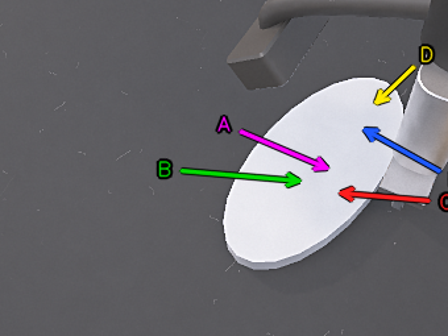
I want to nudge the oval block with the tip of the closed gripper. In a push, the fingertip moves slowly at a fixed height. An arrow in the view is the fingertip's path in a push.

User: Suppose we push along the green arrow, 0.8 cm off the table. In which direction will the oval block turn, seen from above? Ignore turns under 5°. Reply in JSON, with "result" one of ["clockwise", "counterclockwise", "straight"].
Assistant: {"result": "counterclockwise"}

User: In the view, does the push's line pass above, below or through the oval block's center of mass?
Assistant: Below it

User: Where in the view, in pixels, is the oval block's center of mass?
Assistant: (318, 165)

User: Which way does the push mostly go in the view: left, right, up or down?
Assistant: right
